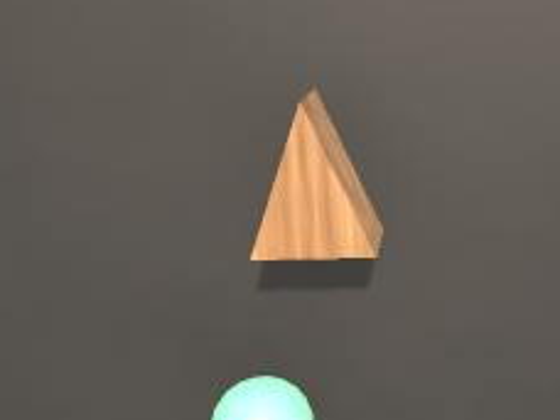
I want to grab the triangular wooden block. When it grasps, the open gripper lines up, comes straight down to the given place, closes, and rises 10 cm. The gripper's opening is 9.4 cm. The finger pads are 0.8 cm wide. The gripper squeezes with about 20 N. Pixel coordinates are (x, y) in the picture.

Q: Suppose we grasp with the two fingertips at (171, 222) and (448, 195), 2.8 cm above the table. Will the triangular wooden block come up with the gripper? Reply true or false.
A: true
